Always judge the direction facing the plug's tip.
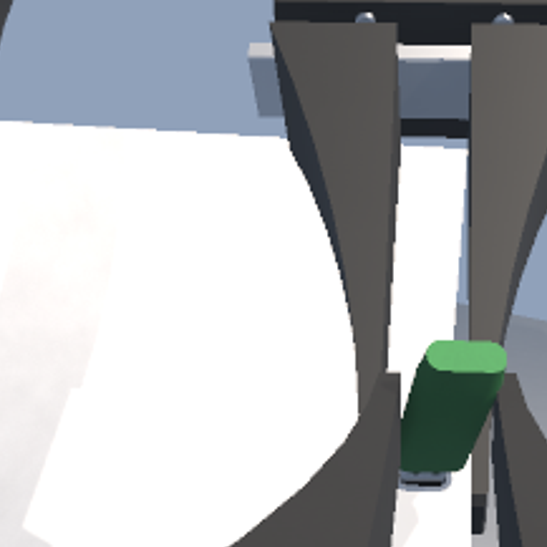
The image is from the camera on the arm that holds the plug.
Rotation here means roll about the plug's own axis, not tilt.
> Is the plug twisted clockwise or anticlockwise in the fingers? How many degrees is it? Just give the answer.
Clockwise, 4 degrees
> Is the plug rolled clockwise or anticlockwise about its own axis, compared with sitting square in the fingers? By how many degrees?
Clockwise, 4 degrees
